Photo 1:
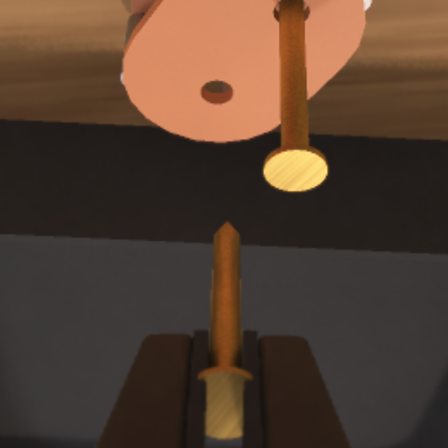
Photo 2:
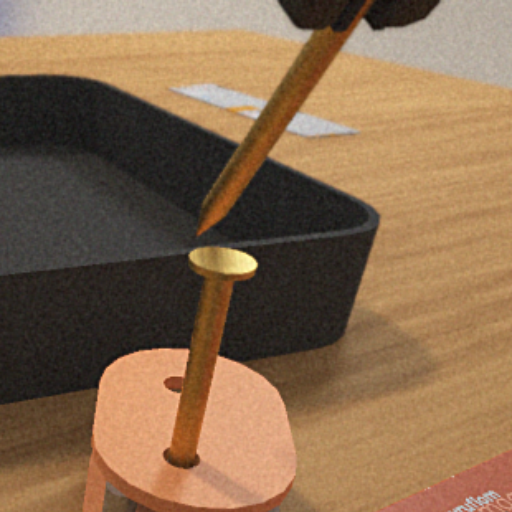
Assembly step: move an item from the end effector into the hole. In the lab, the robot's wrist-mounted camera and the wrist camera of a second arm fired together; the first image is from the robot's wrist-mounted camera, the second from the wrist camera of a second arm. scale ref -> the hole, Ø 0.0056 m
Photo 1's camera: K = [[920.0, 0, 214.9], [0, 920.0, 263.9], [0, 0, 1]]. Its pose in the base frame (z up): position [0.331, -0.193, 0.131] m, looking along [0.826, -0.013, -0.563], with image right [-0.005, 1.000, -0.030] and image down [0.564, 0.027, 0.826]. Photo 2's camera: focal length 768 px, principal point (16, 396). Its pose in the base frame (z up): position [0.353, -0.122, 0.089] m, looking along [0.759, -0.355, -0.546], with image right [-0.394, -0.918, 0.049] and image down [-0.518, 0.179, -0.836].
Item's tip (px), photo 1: (227, 223)
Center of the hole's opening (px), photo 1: (217, 92)
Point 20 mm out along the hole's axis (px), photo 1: (213, 184)
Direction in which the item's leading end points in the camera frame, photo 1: [0.02, -0.44, 0.90]
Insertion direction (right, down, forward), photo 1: [0.03, -0.83, 0.56]
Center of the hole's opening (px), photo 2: (179, 384)
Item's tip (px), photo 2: (197, 234)
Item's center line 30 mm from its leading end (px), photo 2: (307, 70)
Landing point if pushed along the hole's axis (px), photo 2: (168, 387)
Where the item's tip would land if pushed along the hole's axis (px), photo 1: (230, 92)
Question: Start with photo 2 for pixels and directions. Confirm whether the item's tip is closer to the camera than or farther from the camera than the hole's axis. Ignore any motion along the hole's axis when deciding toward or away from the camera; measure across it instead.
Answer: Closer
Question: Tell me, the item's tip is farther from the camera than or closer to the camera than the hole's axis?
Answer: Closer
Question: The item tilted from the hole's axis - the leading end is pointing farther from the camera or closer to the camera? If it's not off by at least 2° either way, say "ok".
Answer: Farther
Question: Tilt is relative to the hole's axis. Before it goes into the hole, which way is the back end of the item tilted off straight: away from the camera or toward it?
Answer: The back end is tilted 24° toward the camera.
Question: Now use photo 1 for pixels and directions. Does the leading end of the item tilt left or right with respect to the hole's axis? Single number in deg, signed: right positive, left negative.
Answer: 0
